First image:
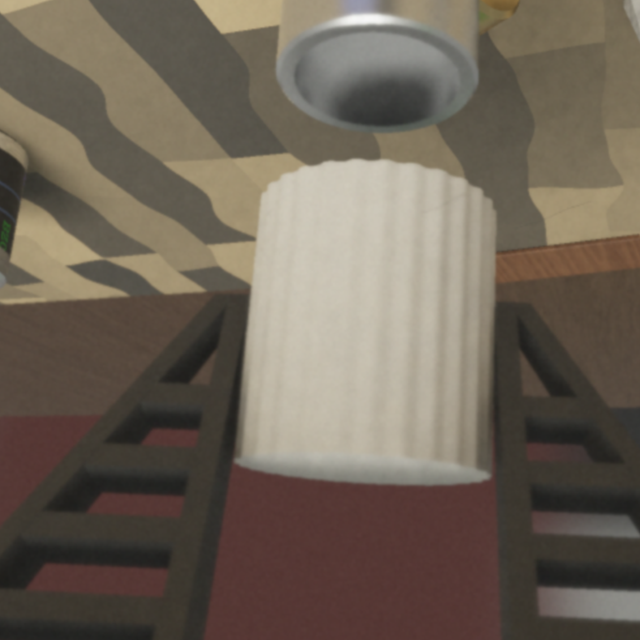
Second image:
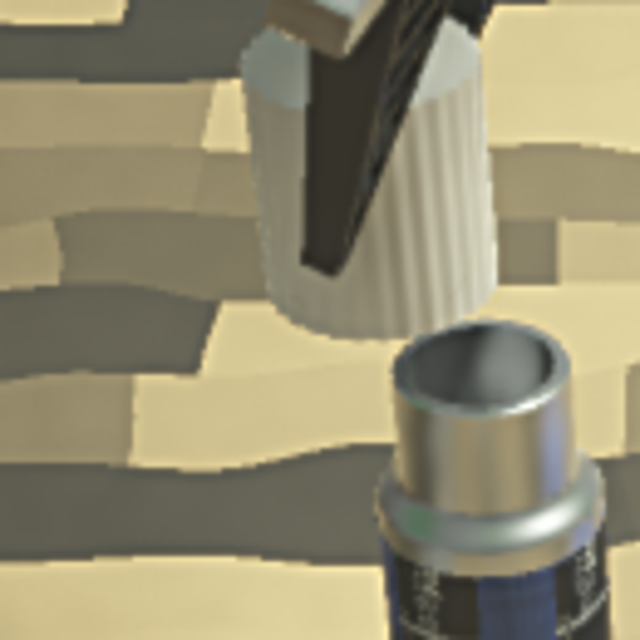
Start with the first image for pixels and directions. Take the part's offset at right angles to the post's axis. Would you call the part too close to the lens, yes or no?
No

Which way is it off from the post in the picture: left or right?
Right

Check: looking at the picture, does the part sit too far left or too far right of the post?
Too far right
